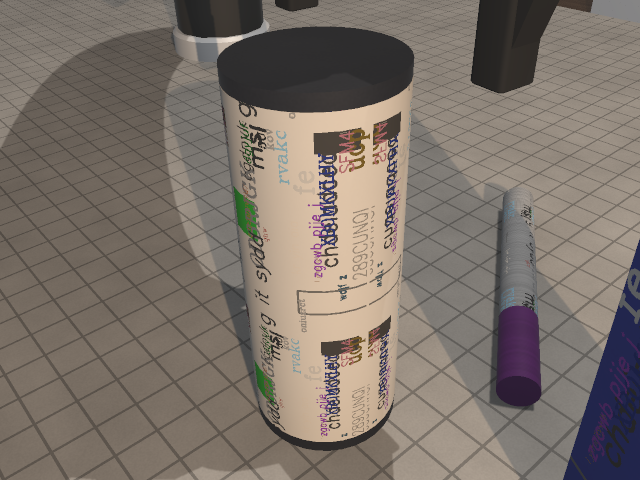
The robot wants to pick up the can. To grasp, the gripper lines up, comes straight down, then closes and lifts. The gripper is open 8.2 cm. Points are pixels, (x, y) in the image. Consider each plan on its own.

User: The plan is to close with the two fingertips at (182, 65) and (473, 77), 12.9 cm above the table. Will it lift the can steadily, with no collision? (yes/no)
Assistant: yes

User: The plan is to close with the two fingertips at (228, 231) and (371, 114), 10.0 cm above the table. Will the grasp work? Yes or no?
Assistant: Yes

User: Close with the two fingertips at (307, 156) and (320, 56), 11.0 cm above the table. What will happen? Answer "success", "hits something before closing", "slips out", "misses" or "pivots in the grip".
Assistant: hits something before closing
